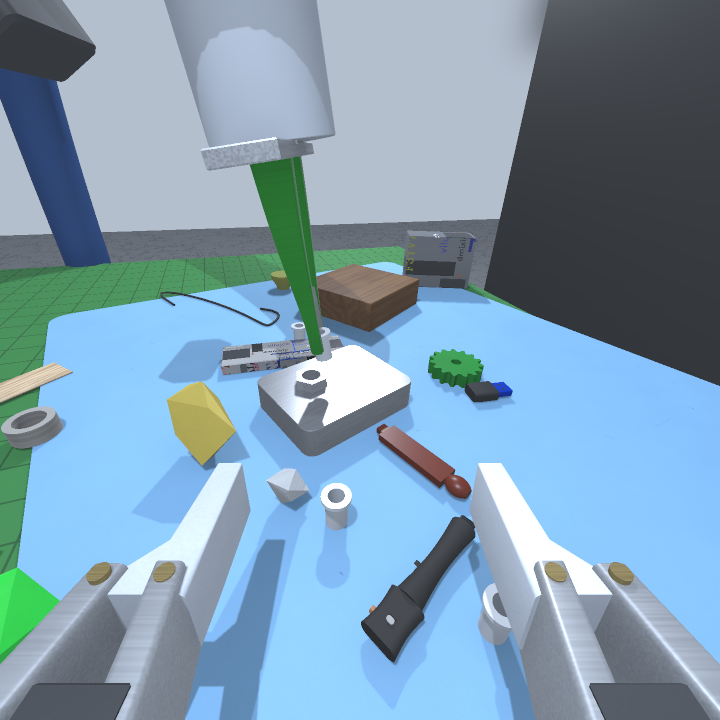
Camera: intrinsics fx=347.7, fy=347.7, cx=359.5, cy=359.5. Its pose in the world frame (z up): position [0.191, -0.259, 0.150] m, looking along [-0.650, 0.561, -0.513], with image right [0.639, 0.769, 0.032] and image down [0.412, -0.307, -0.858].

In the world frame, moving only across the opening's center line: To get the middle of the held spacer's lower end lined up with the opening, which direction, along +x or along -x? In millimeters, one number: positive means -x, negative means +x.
+4.2
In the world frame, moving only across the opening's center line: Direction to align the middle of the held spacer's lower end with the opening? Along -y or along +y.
-y
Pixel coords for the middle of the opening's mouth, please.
(311,374)
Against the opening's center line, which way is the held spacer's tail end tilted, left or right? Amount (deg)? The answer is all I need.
left, 9°
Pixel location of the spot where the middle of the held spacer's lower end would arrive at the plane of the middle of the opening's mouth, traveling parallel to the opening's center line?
(324,373)
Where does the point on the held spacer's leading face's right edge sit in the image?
(332,355)
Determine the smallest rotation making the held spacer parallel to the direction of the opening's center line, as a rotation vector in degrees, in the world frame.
[-8, 5, 0]
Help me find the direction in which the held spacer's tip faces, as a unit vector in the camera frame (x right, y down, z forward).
[0.13, 0.84, 0.52]
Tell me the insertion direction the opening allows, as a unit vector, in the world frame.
[0.00, 0.00, -1.00]
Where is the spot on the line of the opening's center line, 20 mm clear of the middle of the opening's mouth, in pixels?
(309,347)
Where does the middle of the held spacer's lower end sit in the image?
(324,357)
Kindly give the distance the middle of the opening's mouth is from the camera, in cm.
22.6 cm
